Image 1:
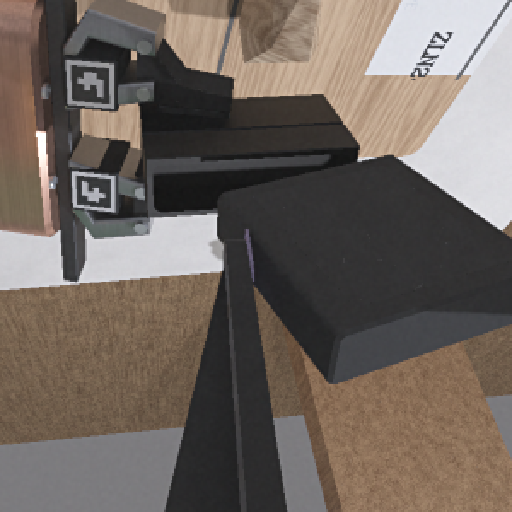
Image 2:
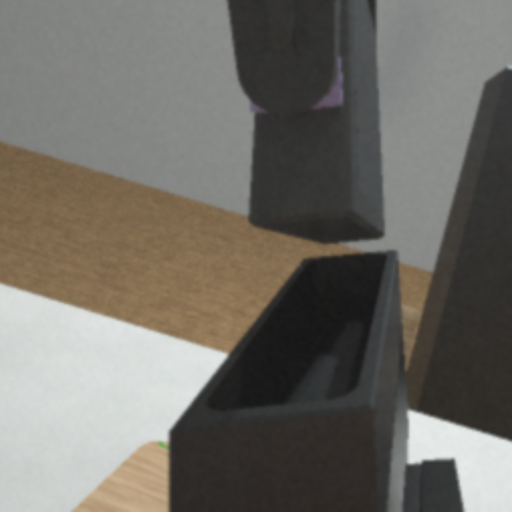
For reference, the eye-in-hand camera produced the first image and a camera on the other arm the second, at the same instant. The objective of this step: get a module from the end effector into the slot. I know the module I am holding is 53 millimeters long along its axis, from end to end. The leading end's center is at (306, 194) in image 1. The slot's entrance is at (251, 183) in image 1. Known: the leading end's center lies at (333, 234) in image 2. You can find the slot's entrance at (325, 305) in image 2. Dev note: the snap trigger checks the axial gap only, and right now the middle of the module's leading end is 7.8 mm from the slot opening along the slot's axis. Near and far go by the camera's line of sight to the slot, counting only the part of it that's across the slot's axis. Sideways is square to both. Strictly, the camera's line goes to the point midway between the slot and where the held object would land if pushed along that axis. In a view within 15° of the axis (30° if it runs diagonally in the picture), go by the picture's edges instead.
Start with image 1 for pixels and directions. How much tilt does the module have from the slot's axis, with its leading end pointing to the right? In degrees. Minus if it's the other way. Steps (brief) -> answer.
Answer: Leading end at (306, 194)
50 mm back along its center line: (435, 314)
If it were straight, that would be at (372, 327)
The difference has a component of 64.2 px to the right
At about 4.9 px/mm, that's 64.2 / 4.9 = 13.1 mm
Its tail end leans asin(13.1 / 50) = 15° that way, so its leading end points to the left
=> -15

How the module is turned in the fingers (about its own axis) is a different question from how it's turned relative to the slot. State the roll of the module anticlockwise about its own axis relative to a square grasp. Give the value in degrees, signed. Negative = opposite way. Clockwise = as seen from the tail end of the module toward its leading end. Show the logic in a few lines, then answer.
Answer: Across its leading end, its midline runs from (218, 215) to (386, 174)
Square in the fingers, that would run from (218, 215) to (386, 175)
So it's rolled about 0°
=> 0
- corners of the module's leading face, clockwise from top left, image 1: (219, 194), (391, 154), (382, 194), (217, 235)
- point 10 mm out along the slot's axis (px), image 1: (258, 203)
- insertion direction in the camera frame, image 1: [-0.06, -0.53, 0.85]
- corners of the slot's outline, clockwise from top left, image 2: (310, 259), (388, 252), (355, 397), (196, 413)
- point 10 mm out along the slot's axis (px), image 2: (322, 240)
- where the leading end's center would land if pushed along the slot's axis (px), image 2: (335, 277)
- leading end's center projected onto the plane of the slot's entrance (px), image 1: (298, 179)
